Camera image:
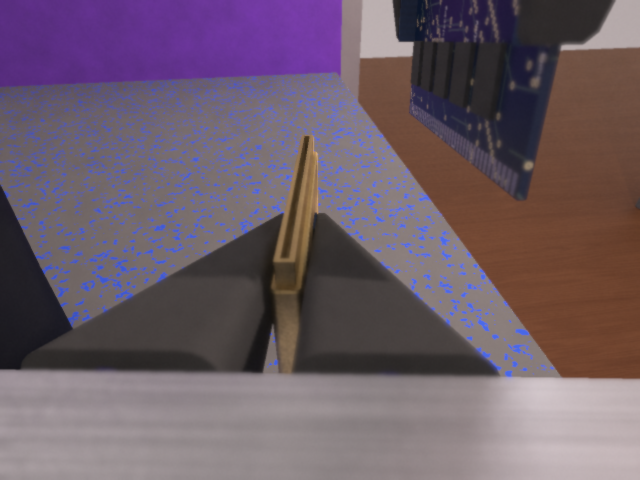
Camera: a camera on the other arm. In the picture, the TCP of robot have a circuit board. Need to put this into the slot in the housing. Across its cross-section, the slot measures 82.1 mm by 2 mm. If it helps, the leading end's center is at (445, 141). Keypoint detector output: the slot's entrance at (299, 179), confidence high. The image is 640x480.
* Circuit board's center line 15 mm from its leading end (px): (453, 76)
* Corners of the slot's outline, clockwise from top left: (304, 137), (309, 137), (289, 254), (280, 254)
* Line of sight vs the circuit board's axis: 77.3°
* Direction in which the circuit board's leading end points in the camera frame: [0.02, 0.89, 0.45]
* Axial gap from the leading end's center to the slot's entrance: 16 mm
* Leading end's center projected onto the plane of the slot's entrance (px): (436, 198)
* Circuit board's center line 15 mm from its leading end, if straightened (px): (456, 76)
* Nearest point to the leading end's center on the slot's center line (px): (296, 126)
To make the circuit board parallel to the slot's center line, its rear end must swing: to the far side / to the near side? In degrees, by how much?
5.8° to the near side
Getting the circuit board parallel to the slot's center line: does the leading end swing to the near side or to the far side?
Far side
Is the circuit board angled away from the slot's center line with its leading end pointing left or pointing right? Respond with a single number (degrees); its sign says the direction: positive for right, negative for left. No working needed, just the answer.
1.1
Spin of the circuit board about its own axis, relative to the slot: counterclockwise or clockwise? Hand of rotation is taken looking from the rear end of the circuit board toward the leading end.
Counterclockwise
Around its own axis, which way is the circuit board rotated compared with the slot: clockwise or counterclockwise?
Counterclockwise
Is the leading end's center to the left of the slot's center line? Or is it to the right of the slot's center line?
Right
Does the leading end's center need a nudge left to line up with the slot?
Yes
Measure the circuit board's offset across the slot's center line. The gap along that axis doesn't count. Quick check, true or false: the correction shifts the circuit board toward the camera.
False
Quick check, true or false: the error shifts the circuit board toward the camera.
True
